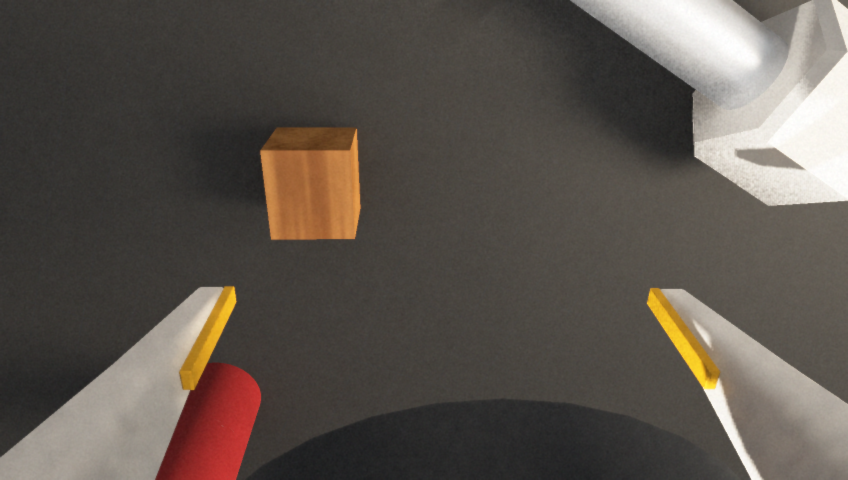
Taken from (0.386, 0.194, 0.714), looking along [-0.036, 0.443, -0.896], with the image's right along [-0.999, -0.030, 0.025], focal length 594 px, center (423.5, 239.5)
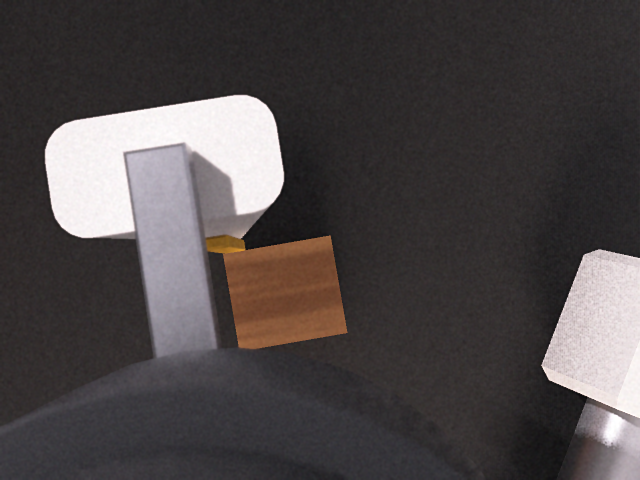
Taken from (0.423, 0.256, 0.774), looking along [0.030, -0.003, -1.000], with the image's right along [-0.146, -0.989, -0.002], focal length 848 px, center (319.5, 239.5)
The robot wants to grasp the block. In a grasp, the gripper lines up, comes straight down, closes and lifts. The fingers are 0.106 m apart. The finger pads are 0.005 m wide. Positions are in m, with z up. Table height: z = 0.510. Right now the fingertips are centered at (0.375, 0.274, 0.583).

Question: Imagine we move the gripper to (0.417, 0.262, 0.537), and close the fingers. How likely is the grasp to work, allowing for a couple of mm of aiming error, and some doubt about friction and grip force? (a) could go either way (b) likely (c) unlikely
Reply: a

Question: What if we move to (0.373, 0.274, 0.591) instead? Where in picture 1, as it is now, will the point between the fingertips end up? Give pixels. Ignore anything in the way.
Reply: (454, 309)

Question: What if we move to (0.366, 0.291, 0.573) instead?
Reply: (471, 326)
